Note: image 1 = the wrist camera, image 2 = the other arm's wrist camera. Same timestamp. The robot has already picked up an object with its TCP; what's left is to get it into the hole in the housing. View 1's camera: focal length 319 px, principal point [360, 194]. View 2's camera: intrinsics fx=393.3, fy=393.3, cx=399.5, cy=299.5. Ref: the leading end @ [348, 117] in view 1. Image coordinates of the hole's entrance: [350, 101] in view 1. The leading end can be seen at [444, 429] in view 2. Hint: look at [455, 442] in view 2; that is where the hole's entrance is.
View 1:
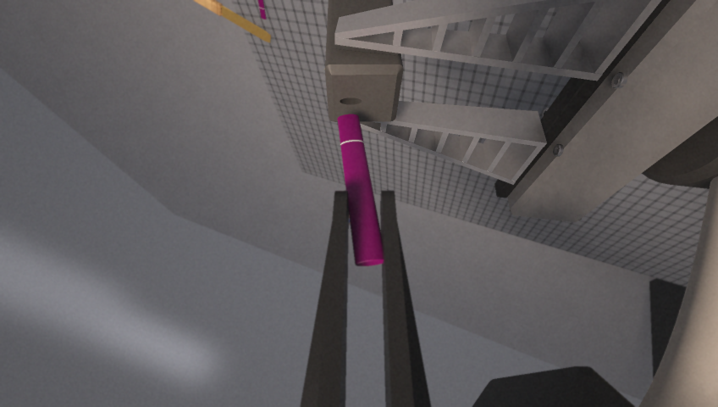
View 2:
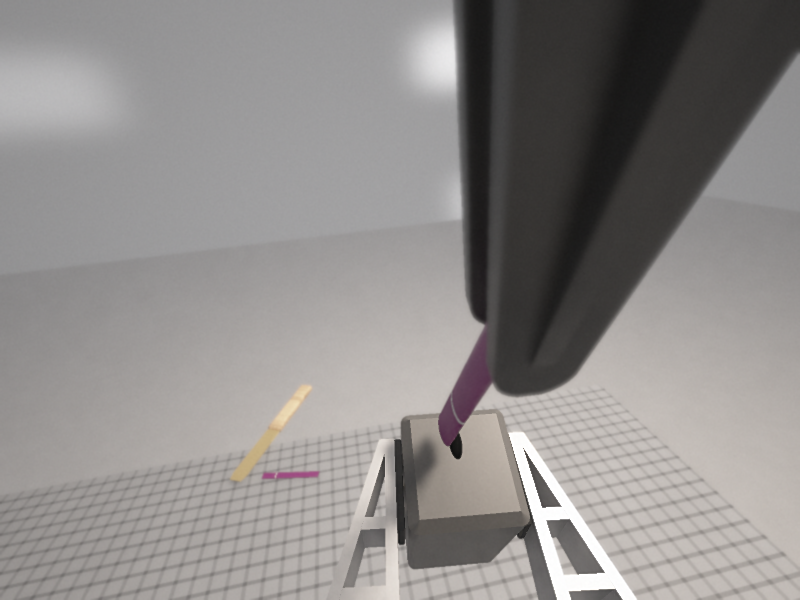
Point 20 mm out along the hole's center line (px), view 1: [351, 142]
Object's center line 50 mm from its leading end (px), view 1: [366, 235]
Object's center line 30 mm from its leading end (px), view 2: [481, 367]
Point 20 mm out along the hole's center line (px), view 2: [465, 401]
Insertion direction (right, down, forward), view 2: [0.01, 0.67, 0.75]
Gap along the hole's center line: 5 mm
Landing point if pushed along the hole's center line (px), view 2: [443, 438]
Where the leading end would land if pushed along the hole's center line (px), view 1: [347, 107]
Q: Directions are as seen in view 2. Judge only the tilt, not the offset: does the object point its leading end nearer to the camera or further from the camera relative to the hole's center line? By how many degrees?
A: Further, 3 degrees
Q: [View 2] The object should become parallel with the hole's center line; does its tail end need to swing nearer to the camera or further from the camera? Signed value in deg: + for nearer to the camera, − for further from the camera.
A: -3
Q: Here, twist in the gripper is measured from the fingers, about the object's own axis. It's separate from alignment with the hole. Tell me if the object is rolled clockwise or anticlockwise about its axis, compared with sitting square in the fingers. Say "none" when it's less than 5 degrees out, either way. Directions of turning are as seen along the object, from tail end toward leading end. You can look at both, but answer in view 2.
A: none
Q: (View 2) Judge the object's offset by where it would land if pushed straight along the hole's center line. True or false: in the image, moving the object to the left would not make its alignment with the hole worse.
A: False
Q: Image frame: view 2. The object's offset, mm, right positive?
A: -3 mm
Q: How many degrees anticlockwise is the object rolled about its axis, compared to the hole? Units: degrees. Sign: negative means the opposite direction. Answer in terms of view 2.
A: 2
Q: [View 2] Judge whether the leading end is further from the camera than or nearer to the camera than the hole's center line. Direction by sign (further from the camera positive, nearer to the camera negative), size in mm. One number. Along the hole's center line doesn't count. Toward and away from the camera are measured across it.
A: 0
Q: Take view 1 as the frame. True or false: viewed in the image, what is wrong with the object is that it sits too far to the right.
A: False
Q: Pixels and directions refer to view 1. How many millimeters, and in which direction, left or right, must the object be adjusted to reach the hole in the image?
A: 1 mm, right
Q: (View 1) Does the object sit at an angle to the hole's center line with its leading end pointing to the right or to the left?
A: Left
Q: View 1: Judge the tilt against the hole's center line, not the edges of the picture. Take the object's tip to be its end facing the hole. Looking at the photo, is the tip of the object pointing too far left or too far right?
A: It's pointing too far left.
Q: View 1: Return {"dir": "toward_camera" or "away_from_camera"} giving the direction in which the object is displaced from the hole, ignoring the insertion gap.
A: {"dir": "away_from_camera"}
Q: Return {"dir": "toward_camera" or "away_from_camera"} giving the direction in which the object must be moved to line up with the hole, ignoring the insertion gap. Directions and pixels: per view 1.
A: {"dir": "toward_camera"}
